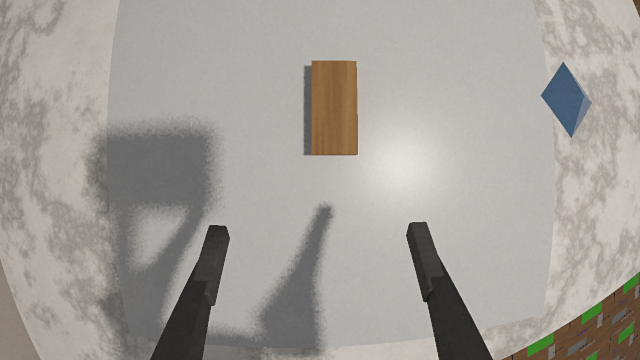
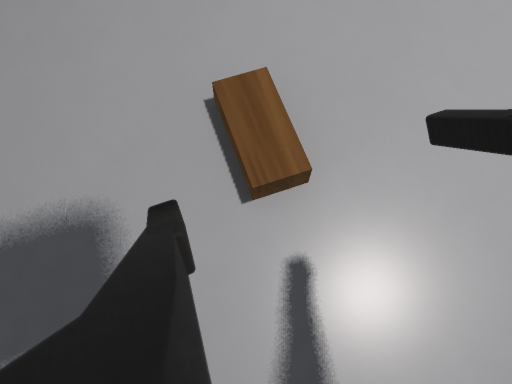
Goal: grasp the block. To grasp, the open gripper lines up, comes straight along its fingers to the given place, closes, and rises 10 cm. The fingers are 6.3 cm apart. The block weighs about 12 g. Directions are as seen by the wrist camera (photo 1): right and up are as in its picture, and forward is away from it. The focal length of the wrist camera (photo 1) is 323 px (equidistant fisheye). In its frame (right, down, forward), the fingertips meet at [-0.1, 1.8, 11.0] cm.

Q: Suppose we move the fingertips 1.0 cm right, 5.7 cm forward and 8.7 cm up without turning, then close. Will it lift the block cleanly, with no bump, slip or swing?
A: No.
